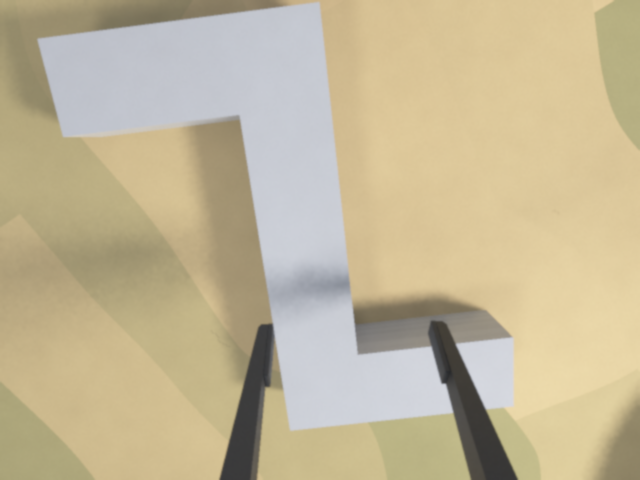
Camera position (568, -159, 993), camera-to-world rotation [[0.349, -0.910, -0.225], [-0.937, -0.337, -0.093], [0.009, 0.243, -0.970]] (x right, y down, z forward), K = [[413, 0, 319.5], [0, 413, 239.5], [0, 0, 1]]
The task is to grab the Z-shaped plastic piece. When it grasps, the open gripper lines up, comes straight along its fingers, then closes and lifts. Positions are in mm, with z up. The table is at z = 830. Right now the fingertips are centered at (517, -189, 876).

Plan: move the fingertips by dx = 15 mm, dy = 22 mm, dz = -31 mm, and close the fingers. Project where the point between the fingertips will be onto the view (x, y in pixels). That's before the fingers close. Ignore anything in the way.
(305, 236)

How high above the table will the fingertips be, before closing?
15 mm

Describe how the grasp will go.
It's held firmly, and lifts cleanly.
